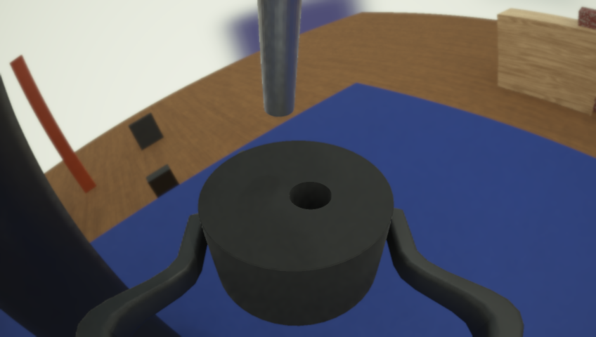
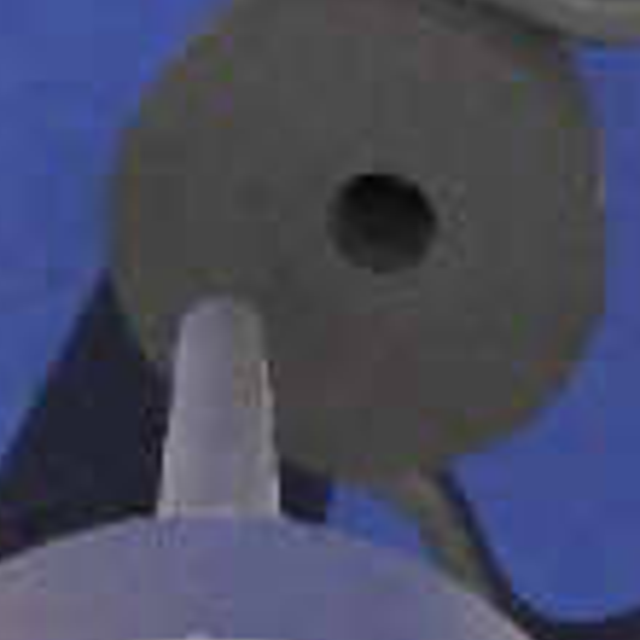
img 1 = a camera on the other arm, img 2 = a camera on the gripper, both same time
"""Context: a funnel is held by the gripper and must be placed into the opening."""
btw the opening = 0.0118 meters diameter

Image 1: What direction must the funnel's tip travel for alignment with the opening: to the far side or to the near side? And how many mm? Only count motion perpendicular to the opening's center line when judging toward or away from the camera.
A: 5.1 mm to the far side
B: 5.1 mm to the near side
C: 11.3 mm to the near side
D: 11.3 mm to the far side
C
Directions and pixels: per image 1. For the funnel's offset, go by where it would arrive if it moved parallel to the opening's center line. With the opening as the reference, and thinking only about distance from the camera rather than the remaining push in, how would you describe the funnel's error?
Further from the camera than the target
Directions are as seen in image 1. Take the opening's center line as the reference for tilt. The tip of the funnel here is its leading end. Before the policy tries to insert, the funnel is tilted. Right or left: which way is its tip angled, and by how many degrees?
Left, 3 degrees
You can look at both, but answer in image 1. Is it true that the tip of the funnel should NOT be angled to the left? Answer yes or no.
yes
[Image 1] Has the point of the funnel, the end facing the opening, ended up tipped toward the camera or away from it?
Away from it
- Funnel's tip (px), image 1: [279, 107]
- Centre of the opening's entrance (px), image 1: [310, 194]
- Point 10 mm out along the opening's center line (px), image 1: [310, 165]
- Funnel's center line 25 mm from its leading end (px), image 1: [279, 19]
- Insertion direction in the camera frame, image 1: [0.02, 0.81, 0.58]
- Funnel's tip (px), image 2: [222, 334]
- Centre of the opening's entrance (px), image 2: [381, 223]
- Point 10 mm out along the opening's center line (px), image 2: [371, 261]
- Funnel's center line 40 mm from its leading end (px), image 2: [217, 600]
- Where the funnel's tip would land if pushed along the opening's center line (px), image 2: [261, 247]
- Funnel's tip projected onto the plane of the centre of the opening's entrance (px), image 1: [282, 171]
